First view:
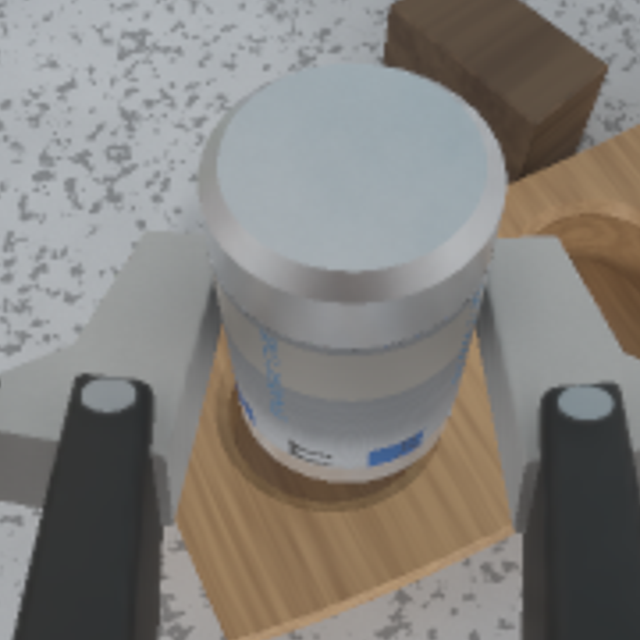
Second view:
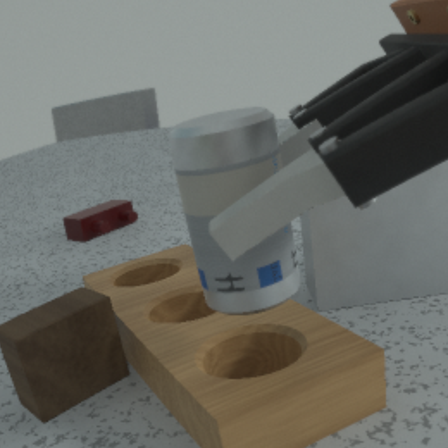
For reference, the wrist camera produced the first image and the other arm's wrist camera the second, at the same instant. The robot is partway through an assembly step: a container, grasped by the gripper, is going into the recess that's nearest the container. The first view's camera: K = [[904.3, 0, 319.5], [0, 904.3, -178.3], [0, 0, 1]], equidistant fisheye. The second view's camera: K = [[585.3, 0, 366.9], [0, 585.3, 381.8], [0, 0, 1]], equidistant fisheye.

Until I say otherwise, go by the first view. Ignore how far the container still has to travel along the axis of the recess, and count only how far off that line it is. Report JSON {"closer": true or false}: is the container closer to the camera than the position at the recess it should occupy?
{"closer": true}

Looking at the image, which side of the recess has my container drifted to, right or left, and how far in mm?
Right, 2.1 mm

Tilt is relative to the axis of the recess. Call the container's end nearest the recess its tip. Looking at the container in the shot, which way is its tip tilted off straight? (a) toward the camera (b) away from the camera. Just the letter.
a

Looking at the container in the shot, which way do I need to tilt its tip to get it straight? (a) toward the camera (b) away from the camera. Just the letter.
b

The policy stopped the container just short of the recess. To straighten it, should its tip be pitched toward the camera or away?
Its tip should be pitched away from the camera.

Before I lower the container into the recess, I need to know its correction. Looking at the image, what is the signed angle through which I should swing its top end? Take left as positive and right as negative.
-3°
